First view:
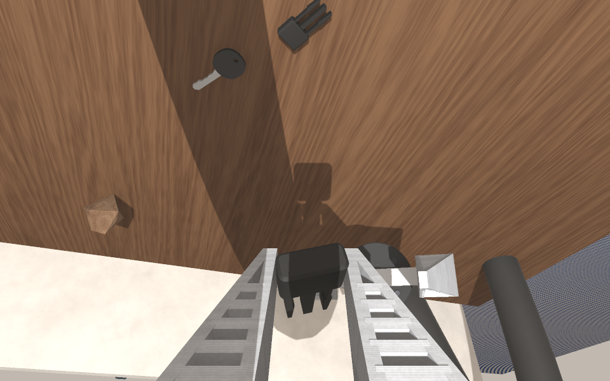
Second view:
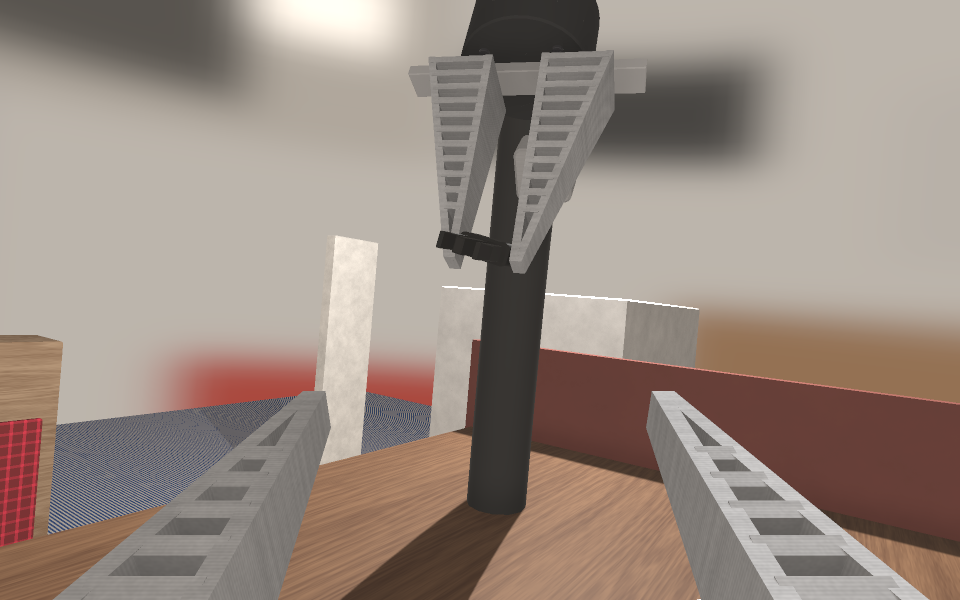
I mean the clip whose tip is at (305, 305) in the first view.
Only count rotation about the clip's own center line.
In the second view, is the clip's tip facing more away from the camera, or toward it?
toward
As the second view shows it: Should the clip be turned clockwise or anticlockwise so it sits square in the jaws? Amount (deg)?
14 degrees anticlockwise
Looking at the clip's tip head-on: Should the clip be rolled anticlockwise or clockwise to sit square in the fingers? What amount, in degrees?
14 degrees anticlockwise
